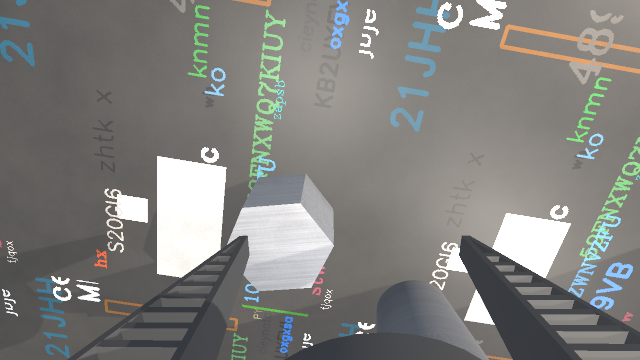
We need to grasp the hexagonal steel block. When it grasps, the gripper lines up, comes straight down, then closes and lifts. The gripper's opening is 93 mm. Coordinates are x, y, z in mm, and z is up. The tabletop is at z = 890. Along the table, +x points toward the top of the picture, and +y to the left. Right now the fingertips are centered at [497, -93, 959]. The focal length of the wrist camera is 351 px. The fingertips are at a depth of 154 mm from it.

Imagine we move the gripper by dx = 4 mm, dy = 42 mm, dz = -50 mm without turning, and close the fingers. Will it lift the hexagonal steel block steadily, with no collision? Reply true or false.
false
